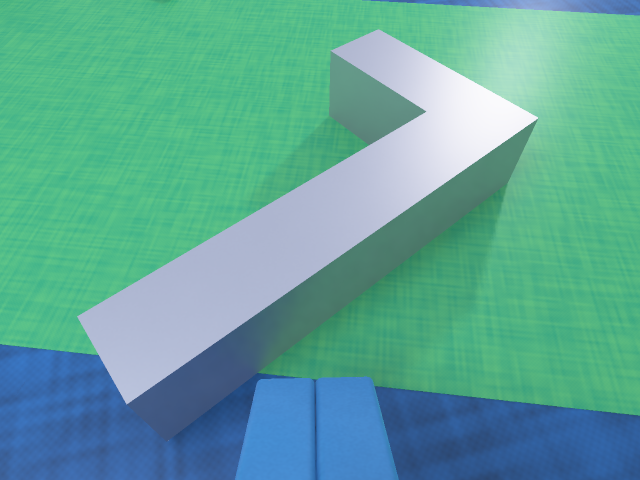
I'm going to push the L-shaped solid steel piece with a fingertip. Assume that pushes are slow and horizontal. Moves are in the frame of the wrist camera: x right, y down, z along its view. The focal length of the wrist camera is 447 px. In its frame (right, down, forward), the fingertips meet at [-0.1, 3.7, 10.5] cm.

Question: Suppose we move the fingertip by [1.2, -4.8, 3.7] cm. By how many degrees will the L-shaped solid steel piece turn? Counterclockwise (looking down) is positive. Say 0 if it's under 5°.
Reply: -15
